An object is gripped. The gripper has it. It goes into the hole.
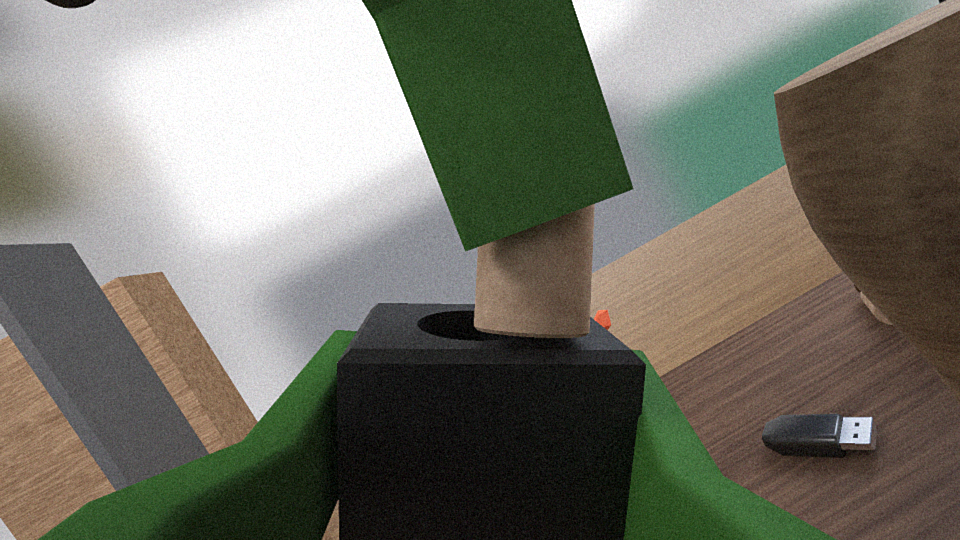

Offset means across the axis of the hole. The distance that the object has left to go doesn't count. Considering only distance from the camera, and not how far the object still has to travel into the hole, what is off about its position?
It is too close to the camera
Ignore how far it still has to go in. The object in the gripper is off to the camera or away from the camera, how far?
To the camera, 8.6 mm.
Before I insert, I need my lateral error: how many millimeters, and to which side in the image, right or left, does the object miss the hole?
8.8 mm, right
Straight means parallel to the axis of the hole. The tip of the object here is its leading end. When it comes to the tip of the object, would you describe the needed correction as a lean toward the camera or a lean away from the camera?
Away
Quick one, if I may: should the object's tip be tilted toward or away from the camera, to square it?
Away
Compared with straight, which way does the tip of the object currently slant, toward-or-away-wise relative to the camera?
Toward the camera
